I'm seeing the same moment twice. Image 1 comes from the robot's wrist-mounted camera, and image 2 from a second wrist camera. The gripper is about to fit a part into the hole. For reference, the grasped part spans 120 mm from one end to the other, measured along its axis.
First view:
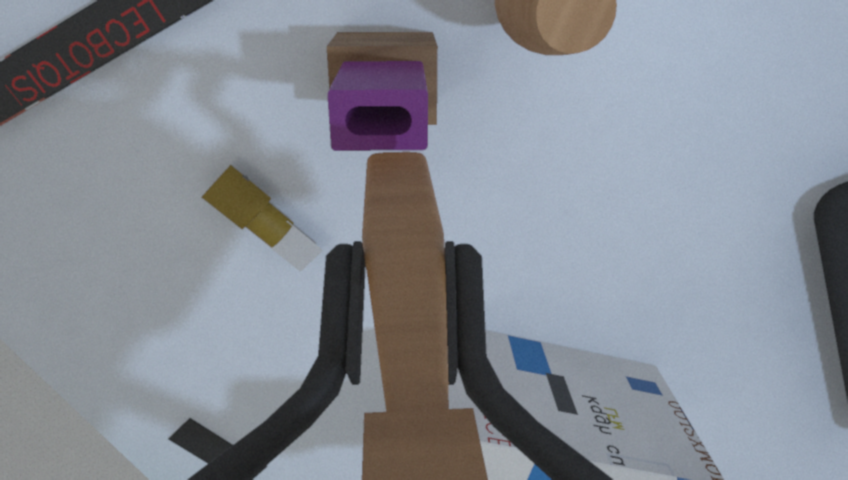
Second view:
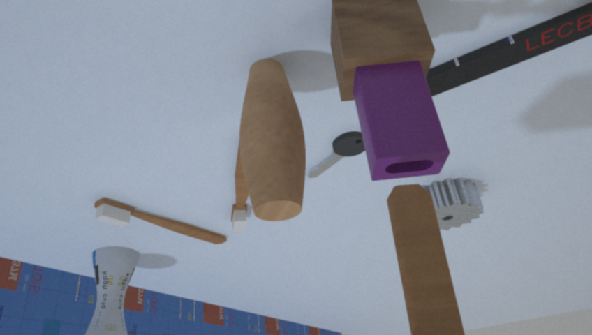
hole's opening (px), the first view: (378, 120)
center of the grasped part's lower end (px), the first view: (396, 157)
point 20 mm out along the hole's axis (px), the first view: (375, 143)
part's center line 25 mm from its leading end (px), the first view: (399, 193)
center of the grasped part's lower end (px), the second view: (406, 186)
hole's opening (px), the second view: (409, 166)
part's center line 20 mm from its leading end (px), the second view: (419, 246)
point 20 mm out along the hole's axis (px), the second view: (423, 219)
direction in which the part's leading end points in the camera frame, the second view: [-0.06, -0.87, 0.49]
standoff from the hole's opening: 11 mm
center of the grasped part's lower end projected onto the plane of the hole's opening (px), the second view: (399, 158)
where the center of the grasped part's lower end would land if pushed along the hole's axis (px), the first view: (396, 144)
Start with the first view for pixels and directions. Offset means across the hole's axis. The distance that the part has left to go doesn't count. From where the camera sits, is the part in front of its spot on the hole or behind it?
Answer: behind
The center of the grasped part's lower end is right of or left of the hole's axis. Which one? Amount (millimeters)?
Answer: right, 5 mm
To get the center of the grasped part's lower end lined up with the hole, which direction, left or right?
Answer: left
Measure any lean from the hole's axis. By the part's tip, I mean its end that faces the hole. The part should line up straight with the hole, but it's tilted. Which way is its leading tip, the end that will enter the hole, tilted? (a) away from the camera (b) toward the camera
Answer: a
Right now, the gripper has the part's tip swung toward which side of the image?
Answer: Left
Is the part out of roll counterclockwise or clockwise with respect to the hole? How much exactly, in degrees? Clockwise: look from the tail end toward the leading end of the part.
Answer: 0 degrees
